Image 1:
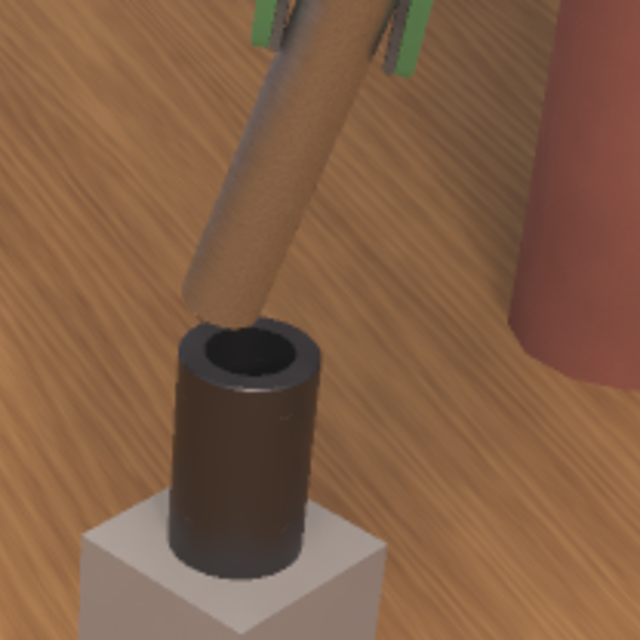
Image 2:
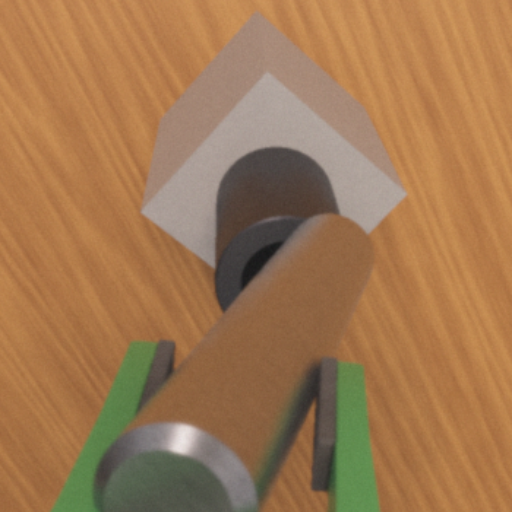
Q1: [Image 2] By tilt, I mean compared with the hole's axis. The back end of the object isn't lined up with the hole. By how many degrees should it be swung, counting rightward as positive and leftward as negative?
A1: +13.3°

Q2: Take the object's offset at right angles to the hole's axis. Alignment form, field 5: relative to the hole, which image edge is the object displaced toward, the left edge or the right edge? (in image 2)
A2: Right edge

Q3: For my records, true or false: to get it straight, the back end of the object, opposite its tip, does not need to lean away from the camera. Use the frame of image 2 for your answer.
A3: False

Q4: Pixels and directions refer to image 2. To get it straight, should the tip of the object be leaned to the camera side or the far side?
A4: Lean it 11.2° to the camera side.

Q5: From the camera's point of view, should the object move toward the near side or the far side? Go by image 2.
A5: Toward the far side.
